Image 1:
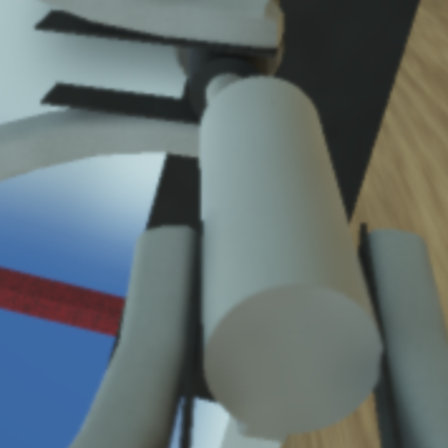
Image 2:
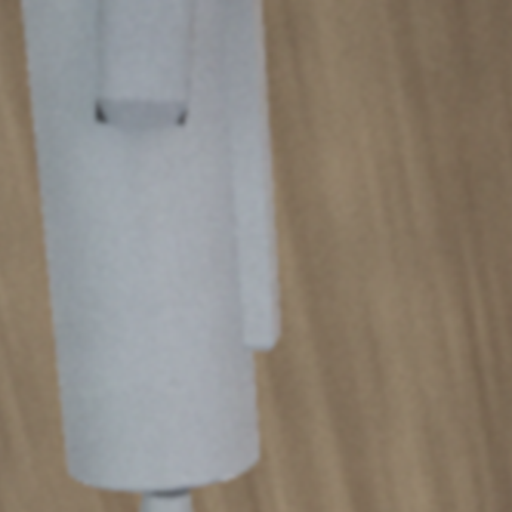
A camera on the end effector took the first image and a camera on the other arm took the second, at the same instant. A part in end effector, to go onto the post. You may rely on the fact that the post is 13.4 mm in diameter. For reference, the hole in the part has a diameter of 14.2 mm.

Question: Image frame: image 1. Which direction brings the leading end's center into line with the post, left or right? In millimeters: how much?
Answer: 5 mm left
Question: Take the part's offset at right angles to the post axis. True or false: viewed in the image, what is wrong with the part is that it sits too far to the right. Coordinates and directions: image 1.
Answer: True
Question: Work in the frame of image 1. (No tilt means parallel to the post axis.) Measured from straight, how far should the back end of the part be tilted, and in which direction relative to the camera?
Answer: 5°, away from the camera
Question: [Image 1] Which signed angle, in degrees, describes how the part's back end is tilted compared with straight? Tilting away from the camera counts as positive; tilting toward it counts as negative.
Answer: -5°
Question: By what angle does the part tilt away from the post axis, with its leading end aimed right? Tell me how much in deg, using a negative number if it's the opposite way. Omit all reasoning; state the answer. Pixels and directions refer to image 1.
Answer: -2
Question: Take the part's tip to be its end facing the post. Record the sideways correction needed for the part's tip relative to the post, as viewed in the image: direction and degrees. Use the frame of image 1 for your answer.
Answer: Right, 2°
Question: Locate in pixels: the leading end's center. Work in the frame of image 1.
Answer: (260, 131)
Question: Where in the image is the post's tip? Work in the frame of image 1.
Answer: (227, 128)
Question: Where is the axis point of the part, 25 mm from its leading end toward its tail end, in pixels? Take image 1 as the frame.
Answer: (273, 220)
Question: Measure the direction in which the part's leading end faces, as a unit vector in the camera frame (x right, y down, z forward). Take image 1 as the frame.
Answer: [-0.06, -0.34, 0.94]
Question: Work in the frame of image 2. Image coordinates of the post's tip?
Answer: (166, 490)
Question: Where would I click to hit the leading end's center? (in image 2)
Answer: (163, 463)
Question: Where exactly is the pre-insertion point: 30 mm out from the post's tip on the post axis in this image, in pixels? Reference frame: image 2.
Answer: (170, 133)
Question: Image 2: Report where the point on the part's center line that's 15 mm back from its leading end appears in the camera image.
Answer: (150, 296)
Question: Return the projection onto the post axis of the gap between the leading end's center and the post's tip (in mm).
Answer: 1
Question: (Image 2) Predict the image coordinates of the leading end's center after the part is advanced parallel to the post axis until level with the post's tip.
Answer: (163, 473)
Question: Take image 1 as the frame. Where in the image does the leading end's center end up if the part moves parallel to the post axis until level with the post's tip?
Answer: (259, 128)
